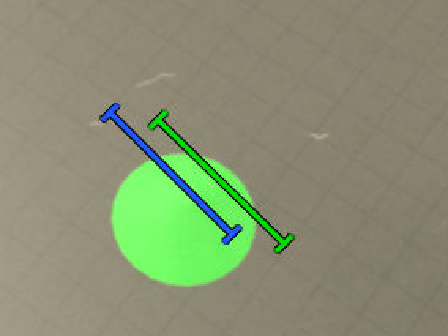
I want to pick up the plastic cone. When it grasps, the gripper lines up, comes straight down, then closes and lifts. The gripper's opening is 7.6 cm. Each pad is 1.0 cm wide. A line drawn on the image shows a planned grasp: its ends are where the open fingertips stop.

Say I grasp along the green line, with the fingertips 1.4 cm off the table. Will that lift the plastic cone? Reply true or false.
false
